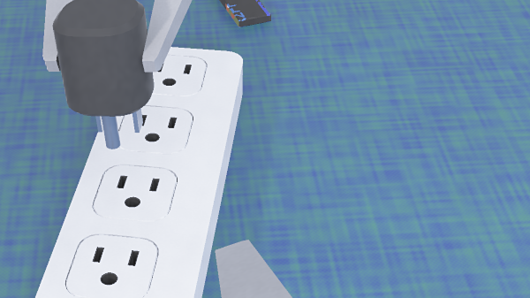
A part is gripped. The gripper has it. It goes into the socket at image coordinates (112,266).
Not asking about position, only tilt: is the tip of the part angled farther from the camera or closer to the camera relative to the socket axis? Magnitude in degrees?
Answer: 4.9° closer

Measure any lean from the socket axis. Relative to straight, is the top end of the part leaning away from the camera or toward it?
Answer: It leans 4.9 degrees away from the camera.

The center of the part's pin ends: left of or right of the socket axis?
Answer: right

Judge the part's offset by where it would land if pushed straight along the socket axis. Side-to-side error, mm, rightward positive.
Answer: 5.5 mm

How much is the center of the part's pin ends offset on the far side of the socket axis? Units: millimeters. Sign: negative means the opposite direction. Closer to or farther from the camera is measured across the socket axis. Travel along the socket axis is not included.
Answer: 17.3

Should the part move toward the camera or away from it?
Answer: toward

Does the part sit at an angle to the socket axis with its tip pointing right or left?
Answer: right

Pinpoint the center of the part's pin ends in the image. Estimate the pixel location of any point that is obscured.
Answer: (117, 136)

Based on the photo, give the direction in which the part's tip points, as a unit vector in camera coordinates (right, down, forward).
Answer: [0.08, 0.81, 0.58]

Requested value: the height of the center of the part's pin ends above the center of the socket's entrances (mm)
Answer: 43.5

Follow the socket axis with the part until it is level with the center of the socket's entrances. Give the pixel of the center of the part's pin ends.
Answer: (125, 231)

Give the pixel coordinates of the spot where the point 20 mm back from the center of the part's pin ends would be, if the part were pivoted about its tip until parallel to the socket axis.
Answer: (113, 87)

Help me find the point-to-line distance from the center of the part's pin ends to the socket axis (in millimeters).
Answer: 18.2
